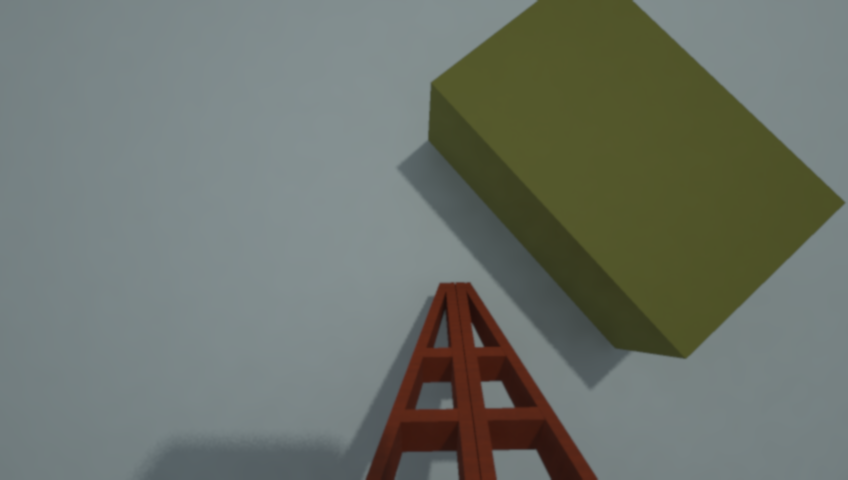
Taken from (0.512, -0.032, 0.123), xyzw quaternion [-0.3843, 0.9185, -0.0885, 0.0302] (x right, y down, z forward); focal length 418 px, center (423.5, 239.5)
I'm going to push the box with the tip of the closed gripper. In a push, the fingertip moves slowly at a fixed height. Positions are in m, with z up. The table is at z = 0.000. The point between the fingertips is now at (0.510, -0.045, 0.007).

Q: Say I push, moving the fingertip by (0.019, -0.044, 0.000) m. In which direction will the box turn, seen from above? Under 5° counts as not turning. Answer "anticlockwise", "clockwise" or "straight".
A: clockwise
